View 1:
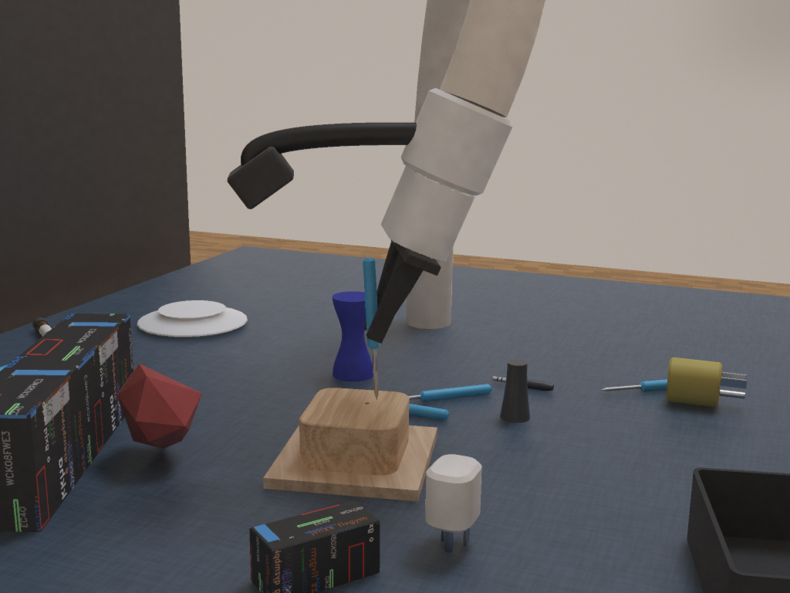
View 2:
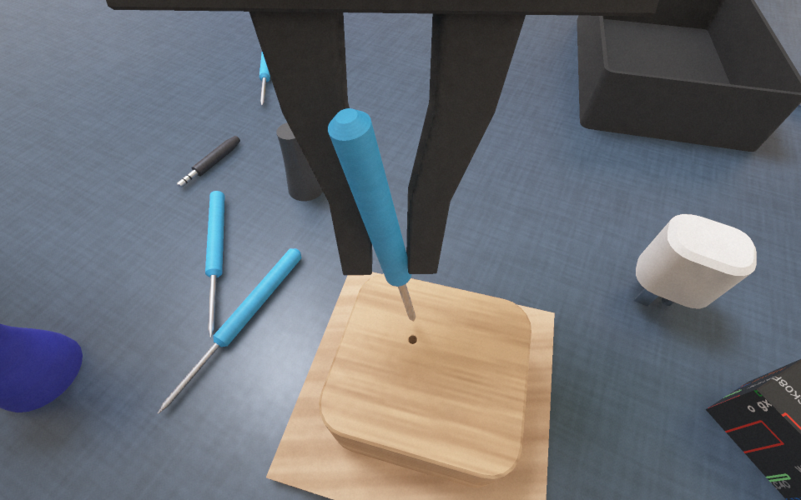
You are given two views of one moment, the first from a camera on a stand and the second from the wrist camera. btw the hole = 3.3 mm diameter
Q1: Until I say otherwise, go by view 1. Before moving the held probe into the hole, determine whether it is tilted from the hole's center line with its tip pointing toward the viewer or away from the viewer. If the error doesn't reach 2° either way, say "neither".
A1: Toward

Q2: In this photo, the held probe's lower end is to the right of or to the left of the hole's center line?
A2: Right

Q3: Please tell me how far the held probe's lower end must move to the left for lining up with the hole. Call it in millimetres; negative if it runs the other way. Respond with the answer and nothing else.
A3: 6.2

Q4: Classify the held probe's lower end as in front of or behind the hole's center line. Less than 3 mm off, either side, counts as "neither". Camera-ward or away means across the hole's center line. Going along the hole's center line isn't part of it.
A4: neither

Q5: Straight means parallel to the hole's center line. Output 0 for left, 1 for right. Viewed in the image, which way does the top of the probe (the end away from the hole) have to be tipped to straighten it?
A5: 1

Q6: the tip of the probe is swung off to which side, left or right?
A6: right
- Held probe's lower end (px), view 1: (376, 400)
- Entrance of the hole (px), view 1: (367, 403)
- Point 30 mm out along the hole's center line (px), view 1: (367, 358)
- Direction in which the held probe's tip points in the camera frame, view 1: [0.05, 0.99, 0.11]
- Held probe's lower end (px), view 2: (413, 321)
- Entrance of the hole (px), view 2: (412, 339)
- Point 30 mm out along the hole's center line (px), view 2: (414, 299)
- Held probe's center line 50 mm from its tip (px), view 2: (389, 247)
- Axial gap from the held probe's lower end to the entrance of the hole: 2.1 mm
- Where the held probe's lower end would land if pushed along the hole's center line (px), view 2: (413, 323)
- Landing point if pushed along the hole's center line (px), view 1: (376, 403)

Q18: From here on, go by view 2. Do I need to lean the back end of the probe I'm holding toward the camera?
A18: No.
